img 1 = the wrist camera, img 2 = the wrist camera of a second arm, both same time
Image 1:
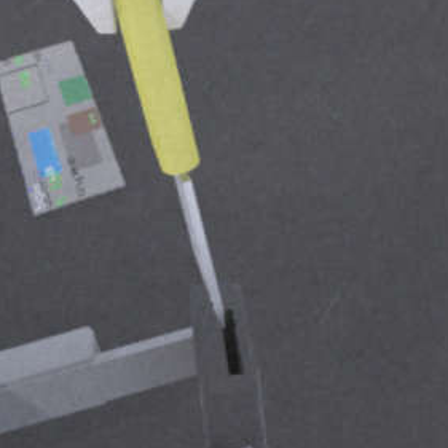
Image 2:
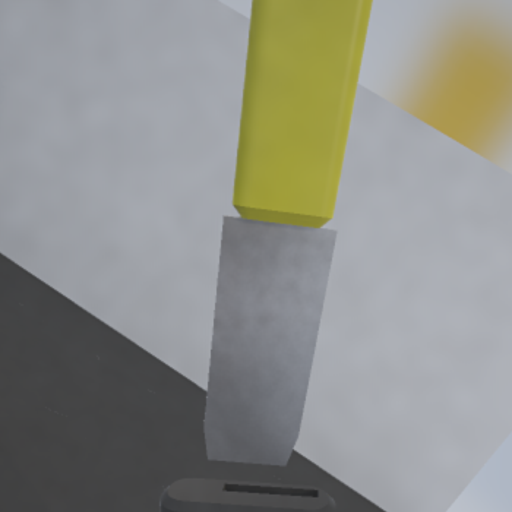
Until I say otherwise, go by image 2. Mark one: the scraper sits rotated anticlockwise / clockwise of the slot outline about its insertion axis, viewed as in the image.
anticlockwise
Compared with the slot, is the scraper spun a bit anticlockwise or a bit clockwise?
anticlockwise
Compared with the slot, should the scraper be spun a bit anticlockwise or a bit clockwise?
clockwise
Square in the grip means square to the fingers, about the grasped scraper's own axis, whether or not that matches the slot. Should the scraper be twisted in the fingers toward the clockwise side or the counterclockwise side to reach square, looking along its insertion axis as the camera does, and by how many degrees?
the clockwise side, 10 degrees
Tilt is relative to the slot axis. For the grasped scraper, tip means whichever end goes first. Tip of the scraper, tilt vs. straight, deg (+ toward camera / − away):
-6°
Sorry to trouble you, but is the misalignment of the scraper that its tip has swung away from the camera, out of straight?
Yes
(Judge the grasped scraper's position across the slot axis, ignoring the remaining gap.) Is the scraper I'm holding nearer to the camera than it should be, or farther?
It's nearer than it should be.
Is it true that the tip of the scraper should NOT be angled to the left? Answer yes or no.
yes
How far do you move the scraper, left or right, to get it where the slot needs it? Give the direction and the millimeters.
6 mm right
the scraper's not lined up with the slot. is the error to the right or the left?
to the left
